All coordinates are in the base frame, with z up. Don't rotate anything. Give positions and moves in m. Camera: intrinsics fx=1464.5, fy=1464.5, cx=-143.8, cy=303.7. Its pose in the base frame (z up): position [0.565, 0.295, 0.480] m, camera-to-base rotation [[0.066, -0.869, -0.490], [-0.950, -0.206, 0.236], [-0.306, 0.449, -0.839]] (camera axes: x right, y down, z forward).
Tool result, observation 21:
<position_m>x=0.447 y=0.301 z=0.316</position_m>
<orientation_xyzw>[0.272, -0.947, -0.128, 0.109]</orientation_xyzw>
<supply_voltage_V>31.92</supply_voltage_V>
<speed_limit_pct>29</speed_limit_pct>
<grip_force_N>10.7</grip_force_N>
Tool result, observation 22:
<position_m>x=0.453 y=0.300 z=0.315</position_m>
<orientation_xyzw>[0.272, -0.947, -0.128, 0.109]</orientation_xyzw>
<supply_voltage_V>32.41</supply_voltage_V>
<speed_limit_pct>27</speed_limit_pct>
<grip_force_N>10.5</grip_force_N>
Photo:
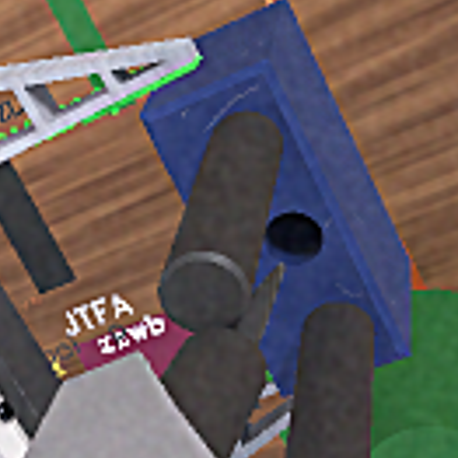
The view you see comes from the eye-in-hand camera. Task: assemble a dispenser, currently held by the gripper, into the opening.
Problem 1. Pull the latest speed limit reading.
27%
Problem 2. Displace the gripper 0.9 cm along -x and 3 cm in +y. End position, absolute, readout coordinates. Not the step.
x=0.444 y=0.330 z=0.315
